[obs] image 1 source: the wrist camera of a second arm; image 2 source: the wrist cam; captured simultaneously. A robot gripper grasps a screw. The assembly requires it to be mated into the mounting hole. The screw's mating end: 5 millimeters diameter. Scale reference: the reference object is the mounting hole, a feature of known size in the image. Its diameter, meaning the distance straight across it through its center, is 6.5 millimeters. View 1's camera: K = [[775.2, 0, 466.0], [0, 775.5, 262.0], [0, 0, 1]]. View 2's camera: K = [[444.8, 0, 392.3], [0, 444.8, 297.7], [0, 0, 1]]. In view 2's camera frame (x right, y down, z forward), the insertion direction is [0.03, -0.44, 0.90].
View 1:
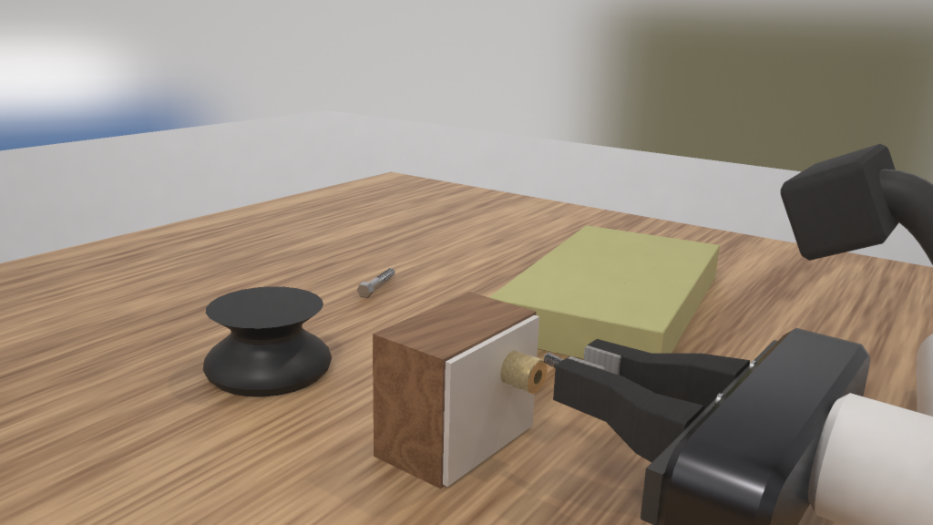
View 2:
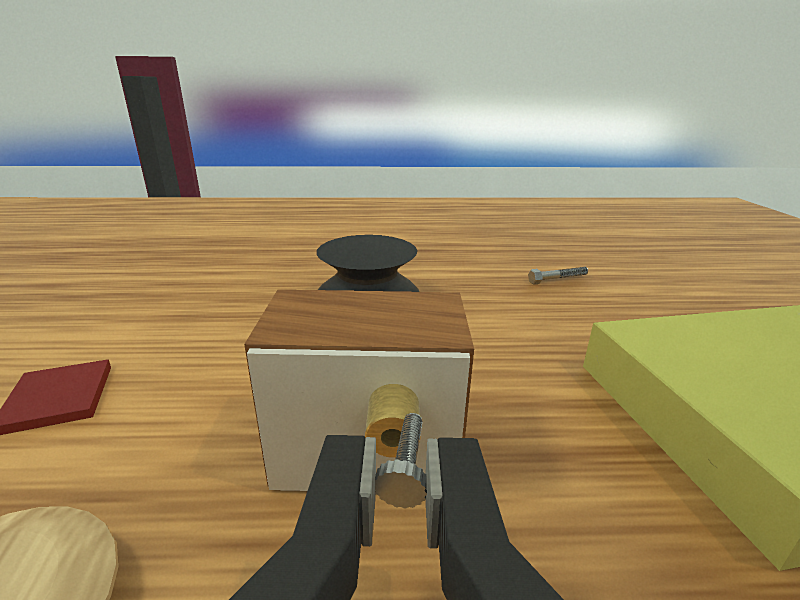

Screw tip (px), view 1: [547, 357]
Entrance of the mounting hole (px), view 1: [538, 377]
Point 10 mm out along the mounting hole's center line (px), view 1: [558, 384]
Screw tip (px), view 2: [413, 419]
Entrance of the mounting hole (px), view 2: [392, 438]
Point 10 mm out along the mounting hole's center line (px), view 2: [391, 466]
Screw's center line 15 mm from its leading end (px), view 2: [404, 465]
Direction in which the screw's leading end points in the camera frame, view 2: [0.18, -0.49, 0.86]
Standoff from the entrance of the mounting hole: 0.0005 m
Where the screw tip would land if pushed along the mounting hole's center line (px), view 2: [413, 418]
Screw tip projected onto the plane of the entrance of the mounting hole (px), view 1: [545, 357]
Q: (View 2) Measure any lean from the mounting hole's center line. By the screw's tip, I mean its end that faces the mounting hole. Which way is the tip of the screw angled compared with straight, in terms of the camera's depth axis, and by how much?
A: Toward the camera, 3.4°
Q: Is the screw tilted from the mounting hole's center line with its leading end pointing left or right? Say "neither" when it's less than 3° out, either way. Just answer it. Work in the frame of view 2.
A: Right
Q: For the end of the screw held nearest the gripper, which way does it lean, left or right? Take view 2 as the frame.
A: left
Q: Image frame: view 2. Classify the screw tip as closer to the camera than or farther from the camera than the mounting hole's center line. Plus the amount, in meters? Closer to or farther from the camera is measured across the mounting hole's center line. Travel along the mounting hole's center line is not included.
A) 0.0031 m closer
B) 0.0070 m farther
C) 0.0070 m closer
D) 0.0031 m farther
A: C
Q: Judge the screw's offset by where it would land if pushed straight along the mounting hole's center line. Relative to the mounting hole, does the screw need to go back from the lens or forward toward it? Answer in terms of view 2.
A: Back from the lens, 7.0 mm.
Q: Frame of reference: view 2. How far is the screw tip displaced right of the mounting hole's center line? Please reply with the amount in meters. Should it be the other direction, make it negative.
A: +0.0056
